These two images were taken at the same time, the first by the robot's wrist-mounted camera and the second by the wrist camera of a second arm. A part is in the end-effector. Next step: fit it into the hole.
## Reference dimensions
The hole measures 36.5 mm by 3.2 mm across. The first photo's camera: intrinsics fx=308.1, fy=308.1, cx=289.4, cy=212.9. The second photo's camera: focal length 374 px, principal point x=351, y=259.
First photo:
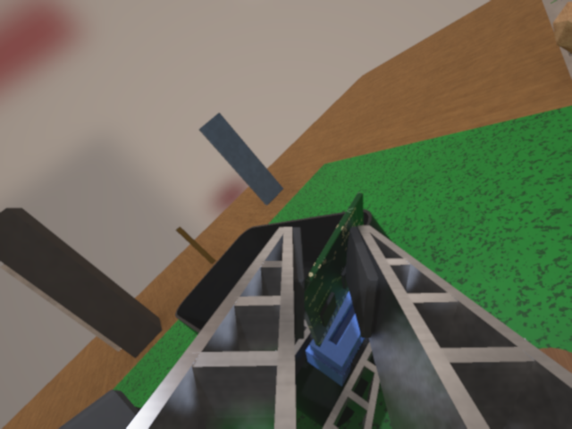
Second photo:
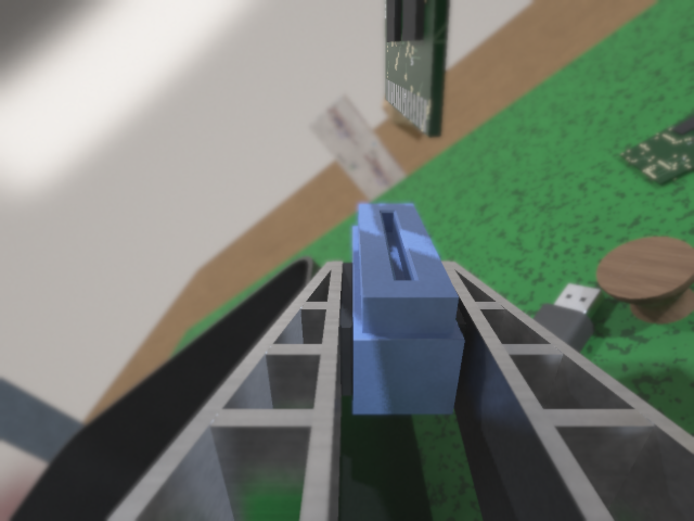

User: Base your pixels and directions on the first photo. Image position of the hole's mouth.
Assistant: x=354, y=306
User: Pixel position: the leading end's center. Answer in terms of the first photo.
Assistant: x=341, y=301
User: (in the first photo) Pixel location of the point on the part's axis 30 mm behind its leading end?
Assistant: x=335, y=258
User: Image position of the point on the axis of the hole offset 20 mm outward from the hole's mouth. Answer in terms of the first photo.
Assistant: x=357, y=285
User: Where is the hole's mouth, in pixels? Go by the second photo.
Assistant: x=394, y=237
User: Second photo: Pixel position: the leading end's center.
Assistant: x=406, y=114
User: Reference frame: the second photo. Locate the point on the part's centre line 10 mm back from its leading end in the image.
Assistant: x=407, y=41
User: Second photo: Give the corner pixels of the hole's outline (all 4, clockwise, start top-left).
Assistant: x=381, y=210, x=393, y=210, x=415, y=278, x=396, y=278
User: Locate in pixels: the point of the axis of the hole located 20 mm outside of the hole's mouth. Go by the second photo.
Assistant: x=400, y=141
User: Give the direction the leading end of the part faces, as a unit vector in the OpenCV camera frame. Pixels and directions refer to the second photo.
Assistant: [0.05, 0.87, 0.50]
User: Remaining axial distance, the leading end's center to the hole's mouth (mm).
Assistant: 25.8 mm
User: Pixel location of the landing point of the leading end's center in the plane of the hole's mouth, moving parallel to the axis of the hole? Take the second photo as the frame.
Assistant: x=397, y=261
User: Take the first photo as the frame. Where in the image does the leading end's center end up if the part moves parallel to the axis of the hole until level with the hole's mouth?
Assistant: x=339, y=327
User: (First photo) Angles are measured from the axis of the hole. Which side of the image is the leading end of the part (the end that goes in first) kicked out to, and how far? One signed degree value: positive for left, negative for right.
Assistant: -4°
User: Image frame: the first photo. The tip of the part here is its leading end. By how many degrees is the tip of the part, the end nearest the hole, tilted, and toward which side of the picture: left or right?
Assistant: 4° to the right
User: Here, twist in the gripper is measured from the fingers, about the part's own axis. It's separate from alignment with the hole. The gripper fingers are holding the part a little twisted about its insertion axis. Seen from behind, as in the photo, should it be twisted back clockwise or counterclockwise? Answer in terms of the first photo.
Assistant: Counterclockwise
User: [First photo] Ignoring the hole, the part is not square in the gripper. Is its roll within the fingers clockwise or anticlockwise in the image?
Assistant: Clockwise
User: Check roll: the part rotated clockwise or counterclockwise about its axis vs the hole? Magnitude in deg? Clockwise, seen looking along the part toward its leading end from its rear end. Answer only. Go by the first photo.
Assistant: counterclockwise, 4°
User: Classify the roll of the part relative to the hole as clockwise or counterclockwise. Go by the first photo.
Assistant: counterclockwise
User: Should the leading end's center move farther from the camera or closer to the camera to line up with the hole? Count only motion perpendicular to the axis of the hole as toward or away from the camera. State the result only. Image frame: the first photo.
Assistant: farther
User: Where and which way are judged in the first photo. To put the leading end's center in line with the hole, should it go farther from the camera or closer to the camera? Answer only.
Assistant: farther
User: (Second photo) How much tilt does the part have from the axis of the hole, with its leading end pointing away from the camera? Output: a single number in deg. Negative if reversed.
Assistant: 4
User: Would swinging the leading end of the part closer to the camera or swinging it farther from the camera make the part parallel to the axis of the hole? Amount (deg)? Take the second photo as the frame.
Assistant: closer, 4°
